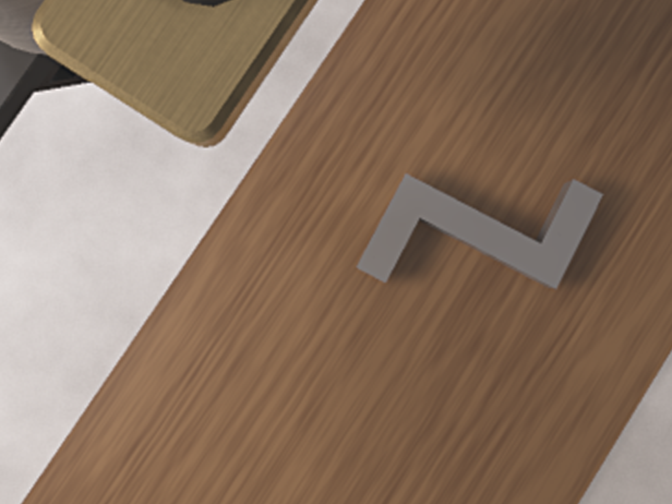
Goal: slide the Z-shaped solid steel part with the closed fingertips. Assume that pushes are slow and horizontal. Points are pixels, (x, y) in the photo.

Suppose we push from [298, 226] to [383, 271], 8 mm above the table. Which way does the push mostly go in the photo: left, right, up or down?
right

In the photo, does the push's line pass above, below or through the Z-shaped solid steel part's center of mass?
Below it

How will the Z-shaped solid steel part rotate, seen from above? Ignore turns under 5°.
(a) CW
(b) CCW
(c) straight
b
